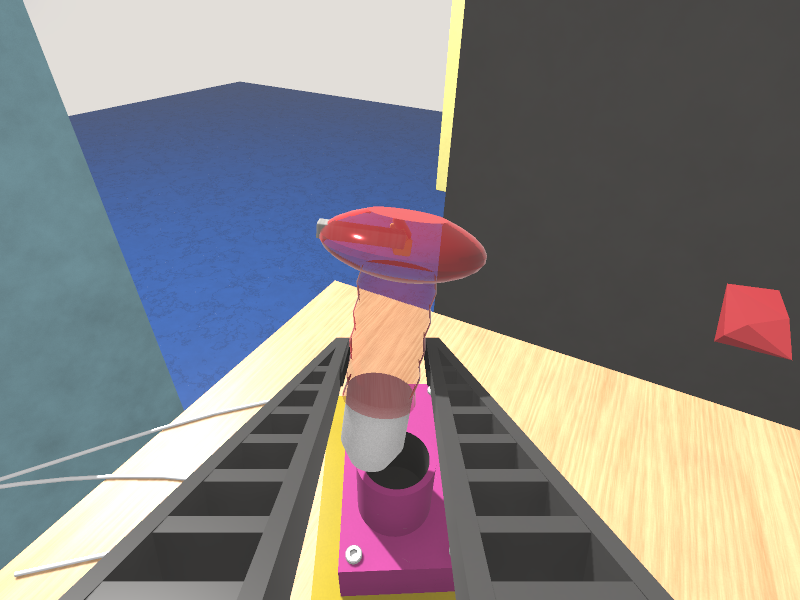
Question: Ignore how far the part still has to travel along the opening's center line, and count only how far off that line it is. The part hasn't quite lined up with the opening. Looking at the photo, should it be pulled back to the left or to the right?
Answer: It should be pulled back to the right.
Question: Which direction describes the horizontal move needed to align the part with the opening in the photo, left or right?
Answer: Right
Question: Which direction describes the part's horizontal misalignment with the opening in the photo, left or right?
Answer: Left
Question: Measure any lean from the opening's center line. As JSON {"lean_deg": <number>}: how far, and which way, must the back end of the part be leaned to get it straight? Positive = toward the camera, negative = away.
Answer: {"lean_deg": 17}
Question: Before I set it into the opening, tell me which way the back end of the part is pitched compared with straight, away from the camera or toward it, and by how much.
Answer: Away from the camera by 17°
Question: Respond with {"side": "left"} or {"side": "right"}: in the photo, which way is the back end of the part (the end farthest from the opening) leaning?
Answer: {"side": "right"}
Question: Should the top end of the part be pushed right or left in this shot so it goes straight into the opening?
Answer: Left.
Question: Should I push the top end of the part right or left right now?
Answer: Left
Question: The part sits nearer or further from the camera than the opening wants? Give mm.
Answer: Nearer, 5.2 mm.
